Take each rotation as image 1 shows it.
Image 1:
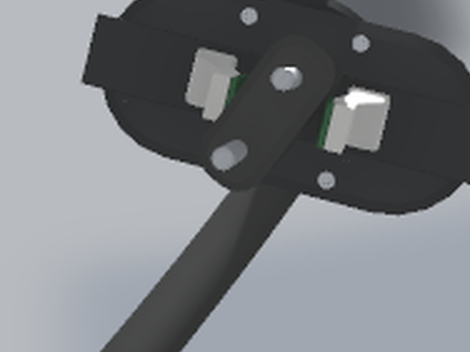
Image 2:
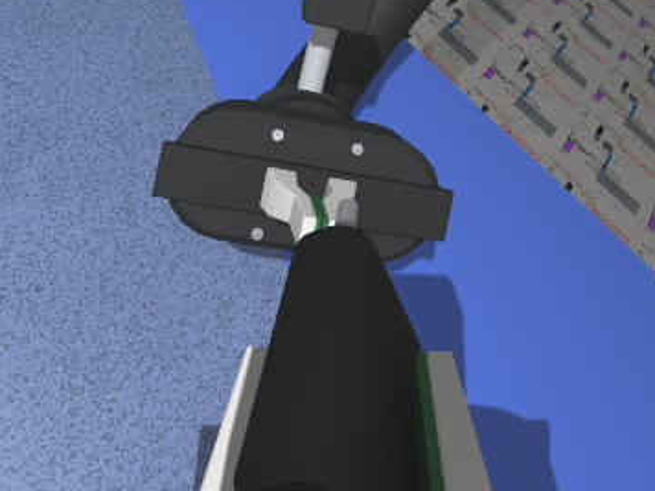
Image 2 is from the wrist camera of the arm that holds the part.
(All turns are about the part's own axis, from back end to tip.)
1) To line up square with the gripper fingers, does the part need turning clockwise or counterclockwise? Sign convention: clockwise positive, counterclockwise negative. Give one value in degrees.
-23
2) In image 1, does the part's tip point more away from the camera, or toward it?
toward
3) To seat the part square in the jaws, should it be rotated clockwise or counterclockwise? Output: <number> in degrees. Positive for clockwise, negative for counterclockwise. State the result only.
-23
